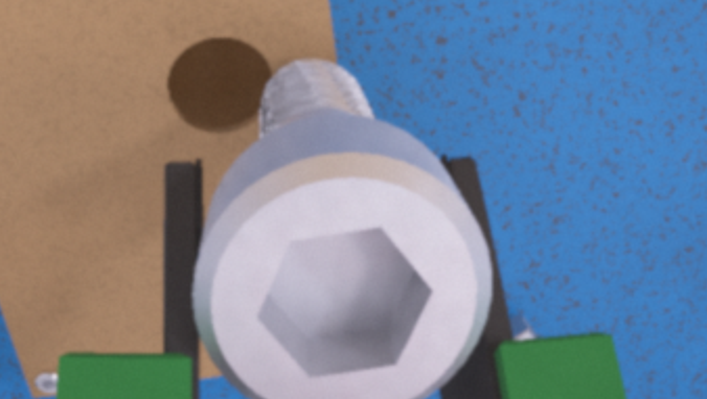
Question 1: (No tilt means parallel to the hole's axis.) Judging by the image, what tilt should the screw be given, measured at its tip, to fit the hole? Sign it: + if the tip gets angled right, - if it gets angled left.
-3°

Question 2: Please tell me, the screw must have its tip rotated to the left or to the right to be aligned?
To the left.

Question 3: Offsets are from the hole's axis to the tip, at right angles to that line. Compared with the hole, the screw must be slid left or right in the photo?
Left

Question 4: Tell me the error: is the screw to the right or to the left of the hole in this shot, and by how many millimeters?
To the right, 16.4 millimeters

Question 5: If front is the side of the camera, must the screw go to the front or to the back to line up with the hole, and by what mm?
To the front, 6.2 mm.

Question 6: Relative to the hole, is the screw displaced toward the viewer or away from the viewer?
Away from the viewer

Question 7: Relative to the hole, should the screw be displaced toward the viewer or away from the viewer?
Toward the viewer

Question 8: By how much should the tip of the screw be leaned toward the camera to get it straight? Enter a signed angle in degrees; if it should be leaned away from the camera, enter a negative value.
15°
